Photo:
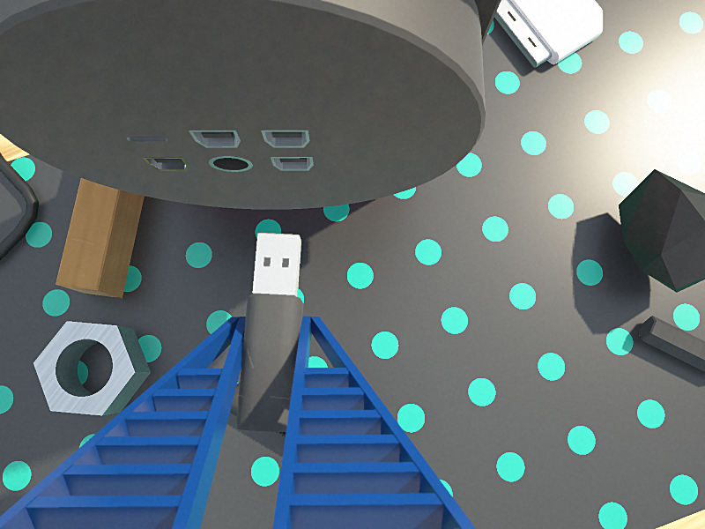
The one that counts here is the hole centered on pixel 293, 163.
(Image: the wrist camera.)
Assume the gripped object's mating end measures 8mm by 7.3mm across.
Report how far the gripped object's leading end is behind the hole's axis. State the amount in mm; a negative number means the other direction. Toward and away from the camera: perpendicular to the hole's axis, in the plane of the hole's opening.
-23.1

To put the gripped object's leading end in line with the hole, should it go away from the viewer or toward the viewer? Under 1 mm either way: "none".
away

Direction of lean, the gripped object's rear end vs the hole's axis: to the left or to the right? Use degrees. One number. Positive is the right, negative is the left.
-4

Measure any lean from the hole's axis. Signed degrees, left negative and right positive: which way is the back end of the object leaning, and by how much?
-4°
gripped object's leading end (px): (281, 237)
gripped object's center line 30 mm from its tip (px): (268, 393)
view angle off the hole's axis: 69 degrees
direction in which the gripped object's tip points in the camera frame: [0.05, -0.98, 0.19]
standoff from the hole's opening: 24.3 mm
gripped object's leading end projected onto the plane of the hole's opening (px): (282, 122)
